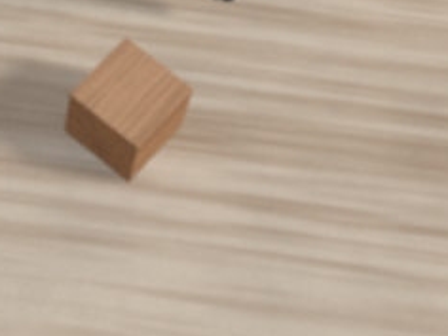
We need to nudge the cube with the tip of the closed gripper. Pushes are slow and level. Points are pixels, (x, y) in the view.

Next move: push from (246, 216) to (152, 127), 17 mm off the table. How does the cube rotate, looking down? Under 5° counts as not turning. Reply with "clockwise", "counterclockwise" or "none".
none
